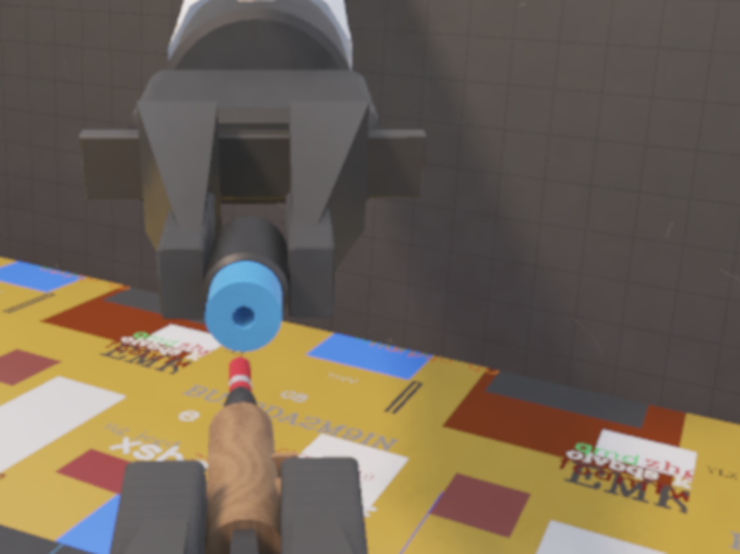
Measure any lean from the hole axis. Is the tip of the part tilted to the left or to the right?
The tip is tilted to the left.
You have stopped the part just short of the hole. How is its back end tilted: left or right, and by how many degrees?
Right, 3°
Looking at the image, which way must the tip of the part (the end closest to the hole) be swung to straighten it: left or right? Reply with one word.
right
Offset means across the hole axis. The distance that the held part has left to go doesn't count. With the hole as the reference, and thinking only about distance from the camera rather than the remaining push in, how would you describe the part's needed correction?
Closer to the camera
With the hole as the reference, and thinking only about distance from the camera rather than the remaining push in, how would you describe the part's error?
Further from the camera than the target
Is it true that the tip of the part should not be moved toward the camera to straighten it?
Yes
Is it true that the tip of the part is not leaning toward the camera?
No
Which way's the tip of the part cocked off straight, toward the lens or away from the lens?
Toward
